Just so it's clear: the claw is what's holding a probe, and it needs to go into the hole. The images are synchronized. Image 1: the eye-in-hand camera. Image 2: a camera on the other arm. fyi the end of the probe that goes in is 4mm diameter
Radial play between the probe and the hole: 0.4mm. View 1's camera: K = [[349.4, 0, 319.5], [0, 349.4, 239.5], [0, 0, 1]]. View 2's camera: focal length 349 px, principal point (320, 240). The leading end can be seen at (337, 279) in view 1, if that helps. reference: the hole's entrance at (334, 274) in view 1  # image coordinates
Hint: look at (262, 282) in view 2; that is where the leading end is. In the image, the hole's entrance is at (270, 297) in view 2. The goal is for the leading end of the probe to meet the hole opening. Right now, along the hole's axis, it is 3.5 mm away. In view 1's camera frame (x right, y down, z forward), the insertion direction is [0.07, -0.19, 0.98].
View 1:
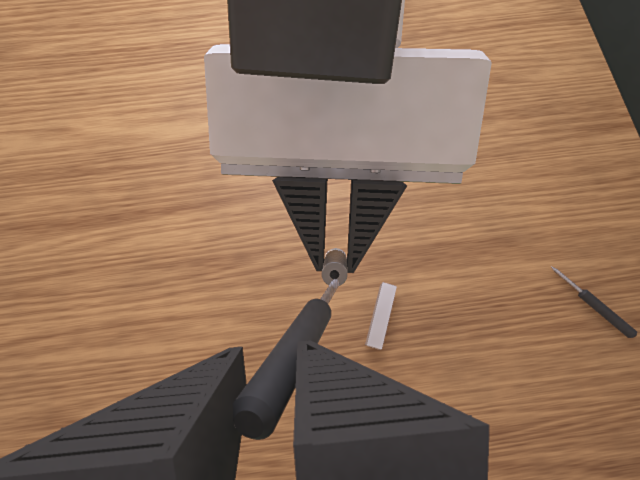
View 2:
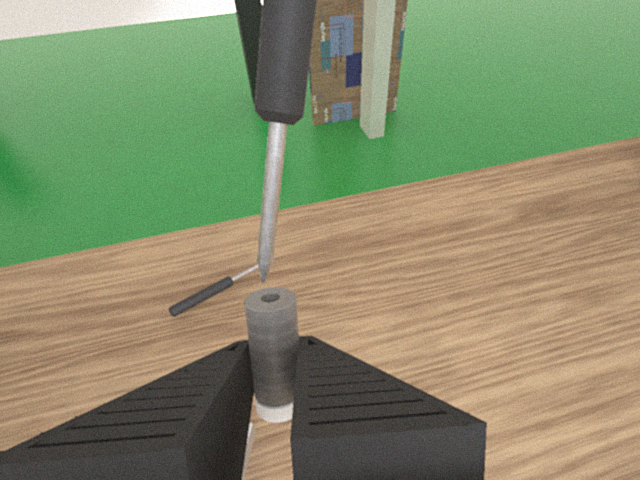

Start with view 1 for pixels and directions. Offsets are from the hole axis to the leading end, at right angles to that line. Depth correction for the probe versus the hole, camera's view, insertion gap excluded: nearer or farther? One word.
nearer

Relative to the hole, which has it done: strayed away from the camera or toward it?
away

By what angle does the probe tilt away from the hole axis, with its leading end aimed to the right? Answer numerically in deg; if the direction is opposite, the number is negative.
10

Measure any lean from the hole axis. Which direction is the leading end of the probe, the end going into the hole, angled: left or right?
right

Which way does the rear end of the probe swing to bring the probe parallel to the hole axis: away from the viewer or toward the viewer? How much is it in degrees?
1° toward

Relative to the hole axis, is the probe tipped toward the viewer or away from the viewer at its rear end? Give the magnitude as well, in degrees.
1° away

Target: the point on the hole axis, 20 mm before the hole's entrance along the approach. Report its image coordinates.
(333, 287)

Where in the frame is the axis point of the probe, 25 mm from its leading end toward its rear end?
(326, 297)

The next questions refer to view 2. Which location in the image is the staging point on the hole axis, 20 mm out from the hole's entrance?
(263, 220)

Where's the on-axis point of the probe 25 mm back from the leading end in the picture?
(272, 183)

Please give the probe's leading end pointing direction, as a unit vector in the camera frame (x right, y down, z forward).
[-0.13, 0.95, 0.28]

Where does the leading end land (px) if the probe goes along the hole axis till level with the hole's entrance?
(264, 295)

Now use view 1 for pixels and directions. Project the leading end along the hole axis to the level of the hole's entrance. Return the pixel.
(337, 277)

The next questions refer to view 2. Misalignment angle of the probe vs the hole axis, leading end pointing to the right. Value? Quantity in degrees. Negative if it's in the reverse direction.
-10

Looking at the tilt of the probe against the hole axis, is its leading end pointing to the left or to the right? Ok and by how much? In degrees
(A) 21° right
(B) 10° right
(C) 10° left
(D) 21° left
C

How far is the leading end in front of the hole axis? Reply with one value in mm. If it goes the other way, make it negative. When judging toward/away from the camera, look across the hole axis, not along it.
-1.7

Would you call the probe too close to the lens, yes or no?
No
